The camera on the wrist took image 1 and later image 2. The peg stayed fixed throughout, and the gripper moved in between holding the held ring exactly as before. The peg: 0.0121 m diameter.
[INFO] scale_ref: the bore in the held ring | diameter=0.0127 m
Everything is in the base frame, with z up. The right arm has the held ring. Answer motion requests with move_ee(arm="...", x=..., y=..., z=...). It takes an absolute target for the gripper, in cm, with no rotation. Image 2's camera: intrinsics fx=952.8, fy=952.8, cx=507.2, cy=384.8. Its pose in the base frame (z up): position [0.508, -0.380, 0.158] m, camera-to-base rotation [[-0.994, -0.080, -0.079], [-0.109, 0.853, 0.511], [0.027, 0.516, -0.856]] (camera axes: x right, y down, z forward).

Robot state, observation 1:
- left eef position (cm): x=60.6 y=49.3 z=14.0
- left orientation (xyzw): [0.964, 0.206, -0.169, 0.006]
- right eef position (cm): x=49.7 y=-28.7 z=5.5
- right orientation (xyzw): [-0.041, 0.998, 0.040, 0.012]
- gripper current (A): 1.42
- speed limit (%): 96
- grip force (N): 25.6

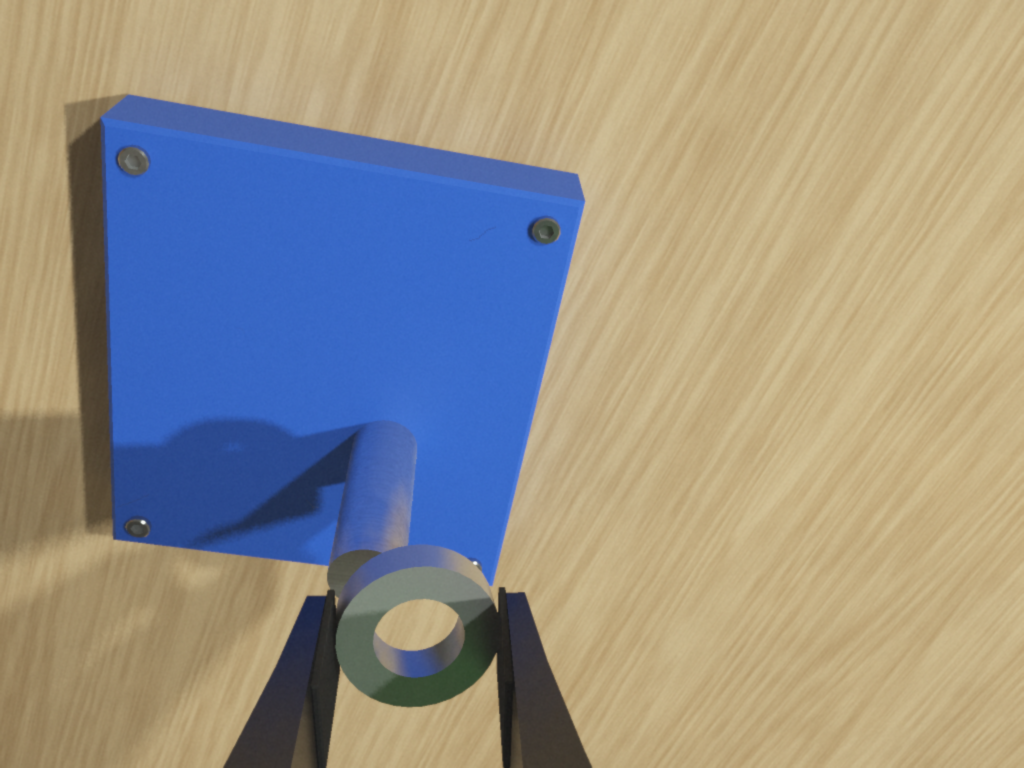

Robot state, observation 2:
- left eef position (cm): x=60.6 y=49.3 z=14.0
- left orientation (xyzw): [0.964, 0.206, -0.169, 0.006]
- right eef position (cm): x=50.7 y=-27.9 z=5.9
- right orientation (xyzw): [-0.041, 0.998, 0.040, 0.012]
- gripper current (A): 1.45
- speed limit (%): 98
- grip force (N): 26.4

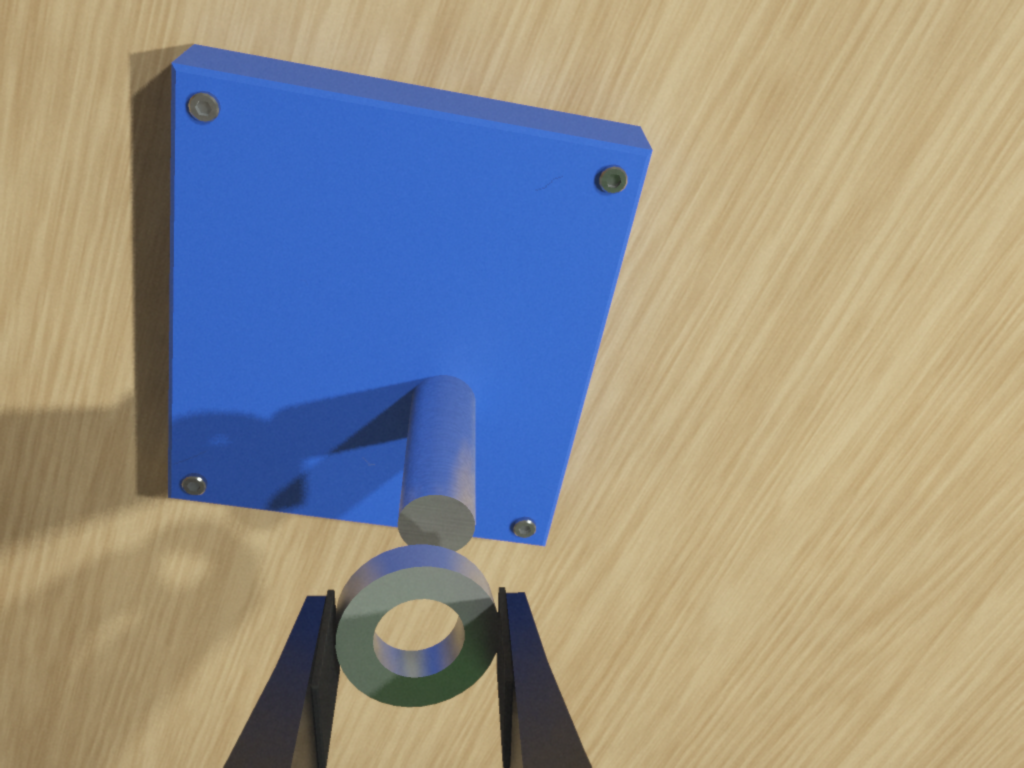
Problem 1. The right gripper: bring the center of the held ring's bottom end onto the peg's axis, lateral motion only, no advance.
move_ee(arm="right", x=50.5, y=-28.4, z=5.9)
